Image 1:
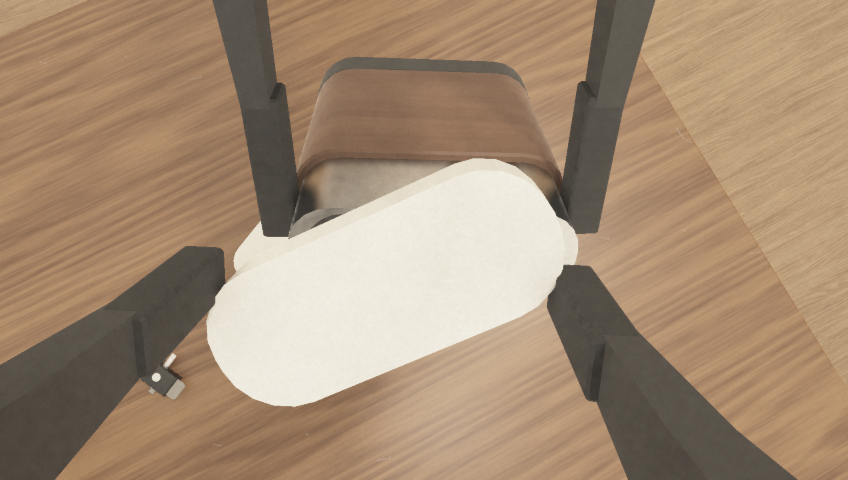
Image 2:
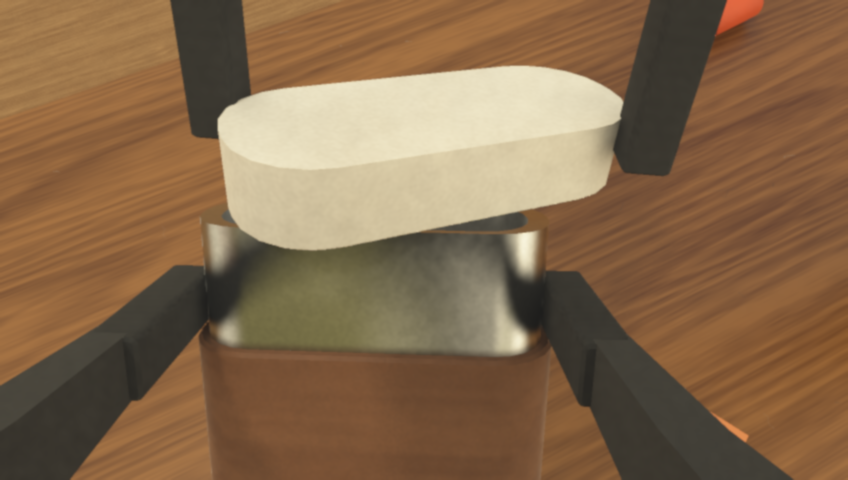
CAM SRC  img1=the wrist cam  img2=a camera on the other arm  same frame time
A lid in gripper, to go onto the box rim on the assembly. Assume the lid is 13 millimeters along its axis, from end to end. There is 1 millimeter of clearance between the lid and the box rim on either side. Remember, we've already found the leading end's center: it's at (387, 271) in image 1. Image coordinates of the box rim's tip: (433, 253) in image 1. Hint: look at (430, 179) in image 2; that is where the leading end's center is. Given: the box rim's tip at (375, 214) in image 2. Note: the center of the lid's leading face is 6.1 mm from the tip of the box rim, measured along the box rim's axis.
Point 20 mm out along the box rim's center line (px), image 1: (438, 321)
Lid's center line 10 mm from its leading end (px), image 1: (382, 290)
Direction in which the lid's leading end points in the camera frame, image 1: [0.02, -0.28, 0.96]
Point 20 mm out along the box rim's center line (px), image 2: (374, 91)
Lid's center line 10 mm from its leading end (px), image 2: (435, 123)
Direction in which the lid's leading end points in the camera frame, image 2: [-0.07, 0.82, 0.57]
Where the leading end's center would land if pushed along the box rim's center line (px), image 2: (430, 216)
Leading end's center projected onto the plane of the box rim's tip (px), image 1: (387, 252)
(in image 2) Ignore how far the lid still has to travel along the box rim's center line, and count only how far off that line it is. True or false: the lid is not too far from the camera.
True
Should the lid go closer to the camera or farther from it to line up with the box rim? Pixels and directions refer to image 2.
Farther
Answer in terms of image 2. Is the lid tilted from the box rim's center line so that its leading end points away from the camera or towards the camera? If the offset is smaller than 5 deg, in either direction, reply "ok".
Away
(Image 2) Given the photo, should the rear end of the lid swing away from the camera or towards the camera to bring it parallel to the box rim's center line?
Away
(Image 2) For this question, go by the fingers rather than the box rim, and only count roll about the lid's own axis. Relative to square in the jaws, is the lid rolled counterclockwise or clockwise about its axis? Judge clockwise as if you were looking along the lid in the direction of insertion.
Counterclockwise
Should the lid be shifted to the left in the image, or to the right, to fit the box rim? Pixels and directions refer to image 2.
It should be shifted to the left.
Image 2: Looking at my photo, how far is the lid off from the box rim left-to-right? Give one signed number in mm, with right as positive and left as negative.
+9.1 mm
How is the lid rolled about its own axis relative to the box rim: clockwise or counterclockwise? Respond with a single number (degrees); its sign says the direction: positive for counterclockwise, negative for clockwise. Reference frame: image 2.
+27.5
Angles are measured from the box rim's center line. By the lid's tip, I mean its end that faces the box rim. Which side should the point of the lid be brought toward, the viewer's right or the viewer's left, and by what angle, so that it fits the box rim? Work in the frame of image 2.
The viewer's right, 2.4°
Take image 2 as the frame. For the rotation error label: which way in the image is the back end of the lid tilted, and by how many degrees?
Right, 2.4°
